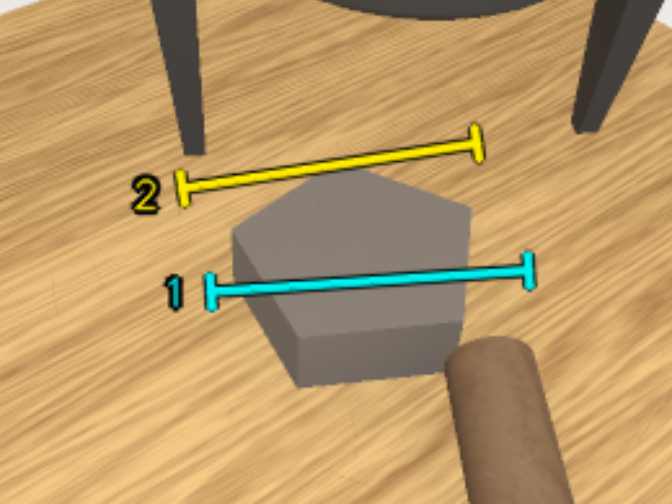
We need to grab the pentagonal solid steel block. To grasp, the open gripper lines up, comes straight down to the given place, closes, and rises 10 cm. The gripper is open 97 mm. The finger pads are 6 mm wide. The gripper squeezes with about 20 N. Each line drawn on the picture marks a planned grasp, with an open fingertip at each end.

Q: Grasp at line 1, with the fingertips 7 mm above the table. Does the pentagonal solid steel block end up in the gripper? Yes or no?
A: Yes
